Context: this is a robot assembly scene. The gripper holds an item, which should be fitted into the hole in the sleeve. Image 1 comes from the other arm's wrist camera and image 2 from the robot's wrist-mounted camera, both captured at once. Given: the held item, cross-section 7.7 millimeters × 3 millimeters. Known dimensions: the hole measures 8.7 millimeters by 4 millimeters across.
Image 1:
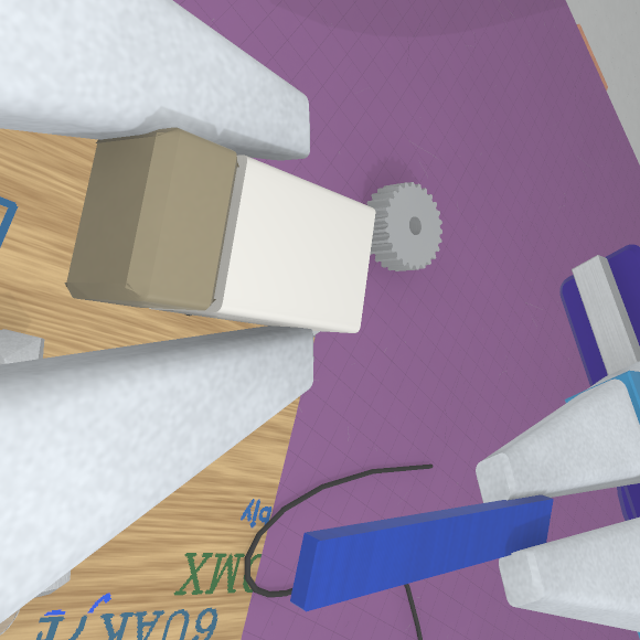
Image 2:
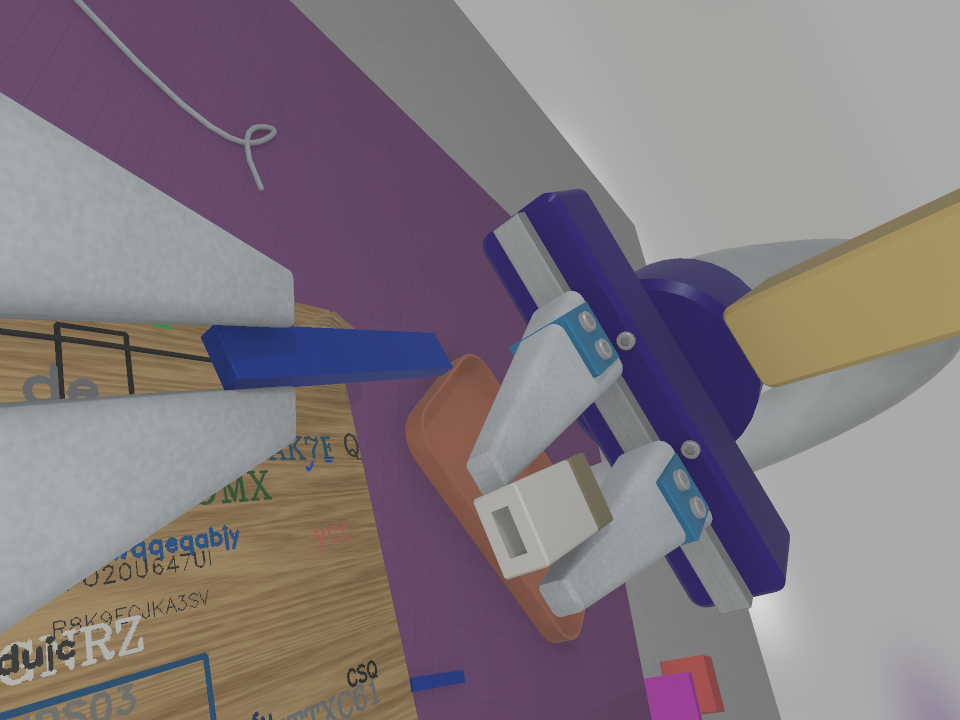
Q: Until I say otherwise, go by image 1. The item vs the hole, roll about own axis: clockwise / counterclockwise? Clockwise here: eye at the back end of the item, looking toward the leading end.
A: Counterclockwise
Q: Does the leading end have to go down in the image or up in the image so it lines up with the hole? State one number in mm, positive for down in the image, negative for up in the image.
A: -35
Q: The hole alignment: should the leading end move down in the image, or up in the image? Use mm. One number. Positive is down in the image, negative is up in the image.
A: -35
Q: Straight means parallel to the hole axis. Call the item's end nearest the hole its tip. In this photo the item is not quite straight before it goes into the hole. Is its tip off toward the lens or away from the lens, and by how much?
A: Away from the lens, 9°
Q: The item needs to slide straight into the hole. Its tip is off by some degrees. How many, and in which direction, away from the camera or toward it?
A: 9 degrees, away from the camera.
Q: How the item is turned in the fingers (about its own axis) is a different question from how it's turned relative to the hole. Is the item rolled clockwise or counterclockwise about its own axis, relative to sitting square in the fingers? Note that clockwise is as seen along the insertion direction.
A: Counterclockwise
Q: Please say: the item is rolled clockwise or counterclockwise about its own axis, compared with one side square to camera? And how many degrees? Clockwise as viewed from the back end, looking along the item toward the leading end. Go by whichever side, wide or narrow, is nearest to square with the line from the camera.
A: Counterclockwise, 26°
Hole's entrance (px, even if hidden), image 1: (335, 269)
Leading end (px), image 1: (303, 571)
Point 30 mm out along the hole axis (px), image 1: (461, 303)
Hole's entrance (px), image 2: (509, 532)
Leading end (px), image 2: (438, 354)
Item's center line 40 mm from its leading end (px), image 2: (278, 356)
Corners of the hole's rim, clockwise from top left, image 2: (491, 512), (507, 505), (527, 553), (510, 558)
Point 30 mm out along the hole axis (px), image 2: (392, 597)
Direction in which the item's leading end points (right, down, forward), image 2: [0.46, -0.02, 0.89]
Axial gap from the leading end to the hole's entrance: 0 mm
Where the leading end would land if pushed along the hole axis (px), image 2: (439, 354)
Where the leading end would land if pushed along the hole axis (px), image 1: (300, 572)
